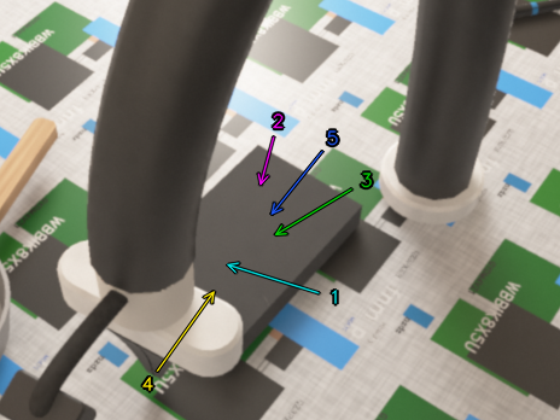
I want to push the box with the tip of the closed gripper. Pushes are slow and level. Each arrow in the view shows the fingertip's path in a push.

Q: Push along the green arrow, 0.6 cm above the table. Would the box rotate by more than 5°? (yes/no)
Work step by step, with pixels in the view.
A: The push goes from (351, 189) to (276, 234).
In the view, it goes mostly left.
The center of mass is at (245, 247). Projected to the push's height, it's at (245, 253).
The push's line passes through the center of mass.
Pushing left, through the center of mass, slides it with almost no turn.
Answer: no
